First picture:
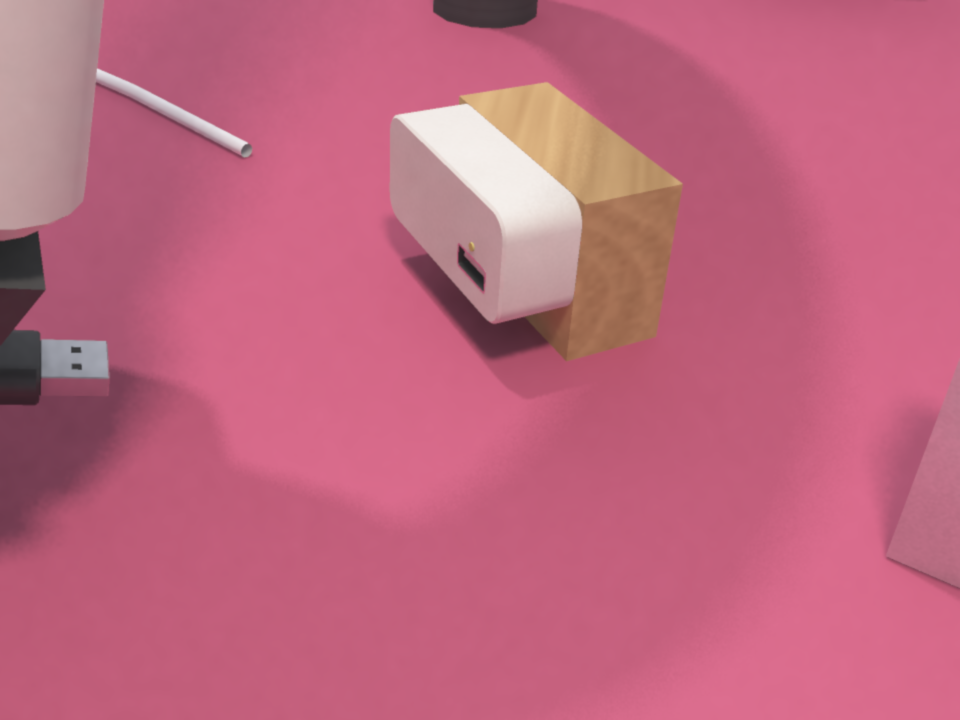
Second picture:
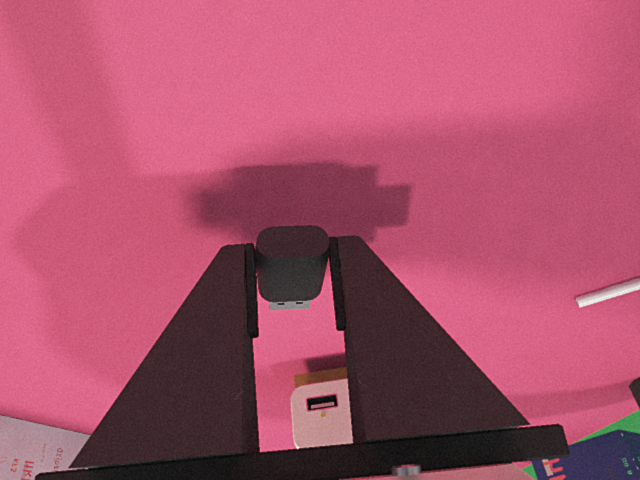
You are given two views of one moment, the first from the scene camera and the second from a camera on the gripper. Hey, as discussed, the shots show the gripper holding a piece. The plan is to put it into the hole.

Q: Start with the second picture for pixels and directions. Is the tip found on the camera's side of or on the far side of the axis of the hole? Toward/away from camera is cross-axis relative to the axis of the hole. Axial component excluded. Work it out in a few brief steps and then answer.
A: The second picture: tip at (289, 302), hole at (322, 402)
The first picture: tip at (107, 368), hole at (471, 268)
Let g be the gap along the axis, d the offset away from the second picture's camera, and s the offset to the right in the second picture
s ≈ 0.8 mm
In the second picture it looks 29.7 mm out along the axis: 0.34 g + 0.94 d - 0.01 s = 29.7
In the first picture it looks 71.4 mm out along the axis: 0.91 g + 0.15 d + 0.38 s = 71.4
Solving: g = 77.5 mm, d = 3.6 mm
=> far side

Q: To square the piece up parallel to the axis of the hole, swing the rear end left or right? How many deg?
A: left, 7 deg

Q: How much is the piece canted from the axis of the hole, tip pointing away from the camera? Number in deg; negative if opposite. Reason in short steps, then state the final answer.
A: Tip at (289, 302)
30 mm back along its center line: (291, 260)
If it were straight, that would be at (268, 243)
The difference has a component of 21.4 px towards the camera
At about 3.25 px/mm, that's 21.4 / 3.25 = 6.6 mm
Its rear end leans asin(6.6 / 30) = 13° that way, so its tip points away from the camera
=> 13
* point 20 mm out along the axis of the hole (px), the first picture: (385, 287)
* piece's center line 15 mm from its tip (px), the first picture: (22, 366)
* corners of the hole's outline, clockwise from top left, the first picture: (458, 244), (485, 272), (483, 292), (457, 263)
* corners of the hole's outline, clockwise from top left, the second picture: (306, 398), (336, 394), (337, 406), (307, 410)
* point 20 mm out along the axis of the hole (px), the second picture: (315, 385)
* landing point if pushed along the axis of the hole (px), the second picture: (320, 392)
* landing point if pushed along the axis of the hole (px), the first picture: (470, 284)

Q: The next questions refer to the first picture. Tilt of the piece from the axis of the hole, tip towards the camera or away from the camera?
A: towards

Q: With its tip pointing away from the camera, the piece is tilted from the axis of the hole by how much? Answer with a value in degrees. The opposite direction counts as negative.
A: -2
